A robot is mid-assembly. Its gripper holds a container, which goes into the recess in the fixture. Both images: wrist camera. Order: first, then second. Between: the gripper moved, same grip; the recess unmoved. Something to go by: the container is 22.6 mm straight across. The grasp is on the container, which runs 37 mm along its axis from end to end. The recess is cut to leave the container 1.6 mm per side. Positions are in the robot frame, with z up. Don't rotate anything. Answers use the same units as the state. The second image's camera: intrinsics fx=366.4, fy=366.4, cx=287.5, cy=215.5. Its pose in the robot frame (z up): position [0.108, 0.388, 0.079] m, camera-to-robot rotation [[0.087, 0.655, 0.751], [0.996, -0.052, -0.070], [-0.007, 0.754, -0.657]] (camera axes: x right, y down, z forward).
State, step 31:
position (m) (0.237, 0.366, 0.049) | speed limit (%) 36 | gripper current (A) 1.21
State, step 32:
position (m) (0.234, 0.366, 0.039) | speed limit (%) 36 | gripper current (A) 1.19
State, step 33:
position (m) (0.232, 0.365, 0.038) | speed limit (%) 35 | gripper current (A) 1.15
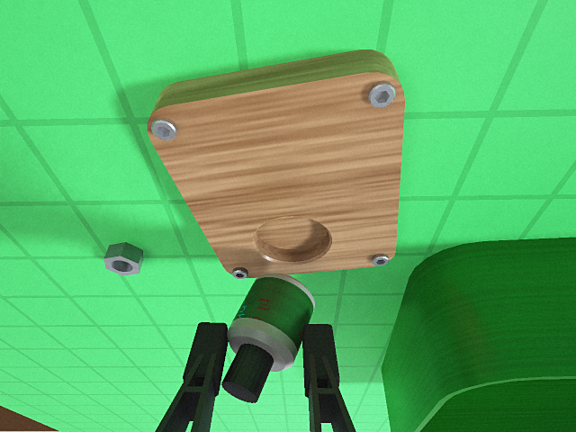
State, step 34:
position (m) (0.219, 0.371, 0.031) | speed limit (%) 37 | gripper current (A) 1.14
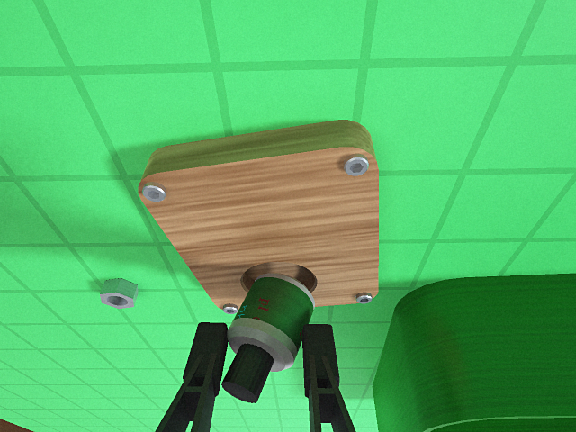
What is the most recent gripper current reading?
1.14 A
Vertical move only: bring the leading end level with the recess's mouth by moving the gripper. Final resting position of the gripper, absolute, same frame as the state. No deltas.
(0.219, 0.371, 0.027)
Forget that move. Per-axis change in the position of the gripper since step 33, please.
(-0.013, 0.006, -0.007)
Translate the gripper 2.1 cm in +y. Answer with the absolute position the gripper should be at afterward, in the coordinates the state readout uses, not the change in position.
(0.219, 0.392, 0.031)
